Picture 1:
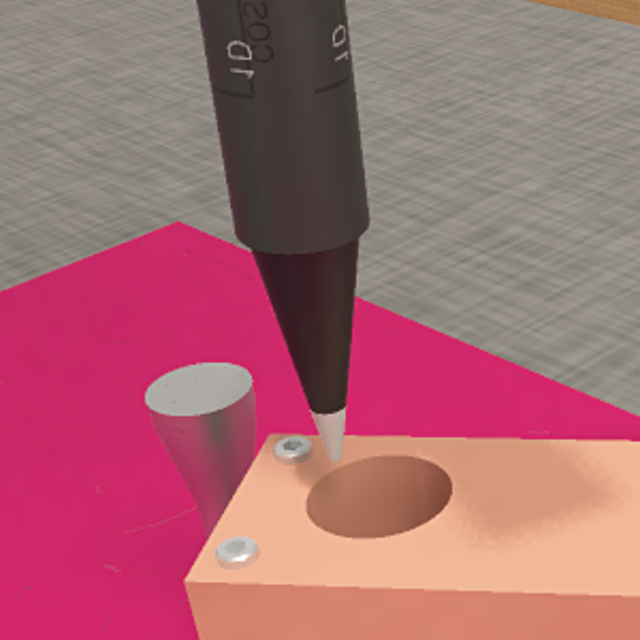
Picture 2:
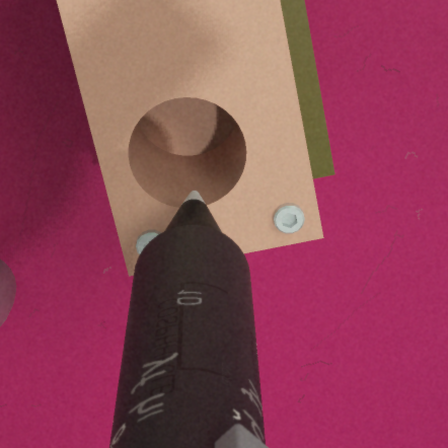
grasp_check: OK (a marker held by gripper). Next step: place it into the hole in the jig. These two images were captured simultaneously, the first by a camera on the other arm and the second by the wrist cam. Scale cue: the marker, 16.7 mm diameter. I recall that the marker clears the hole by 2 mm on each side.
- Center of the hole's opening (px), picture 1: (379, 495)
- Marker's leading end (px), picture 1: (335, 458)
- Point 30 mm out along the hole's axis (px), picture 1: (346, 304)
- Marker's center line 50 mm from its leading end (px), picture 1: (286, 109)
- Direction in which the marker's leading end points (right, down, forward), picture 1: [0.01, 0.83, 0.55]
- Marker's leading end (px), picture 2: (194, 195)
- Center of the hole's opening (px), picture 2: (187, 153)
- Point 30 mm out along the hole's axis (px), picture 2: (187, 223)
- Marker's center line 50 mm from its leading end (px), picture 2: (191, 326)
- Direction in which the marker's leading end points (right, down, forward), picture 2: [-0.05, -0.35, 0.93]
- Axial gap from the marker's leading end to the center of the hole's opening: 6.0 mm
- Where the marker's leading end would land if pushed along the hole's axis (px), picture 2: (194, 182)
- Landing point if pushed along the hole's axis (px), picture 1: (342, 494)
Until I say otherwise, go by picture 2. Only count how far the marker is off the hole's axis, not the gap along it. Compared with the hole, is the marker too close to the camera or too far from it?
Too far
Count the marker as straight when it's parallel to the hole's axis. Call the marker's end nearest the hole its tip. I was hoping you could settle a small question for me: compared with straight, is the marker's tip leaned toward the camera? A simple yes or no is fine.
No
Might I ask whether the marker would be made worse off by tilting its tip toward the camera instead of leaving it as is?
No
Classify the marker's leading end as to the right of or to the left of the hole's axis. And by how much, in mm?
Right, 1.1 mm
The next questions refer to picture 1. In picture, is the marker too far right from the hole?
No
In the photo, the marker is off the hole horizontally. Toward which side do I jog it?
The right side
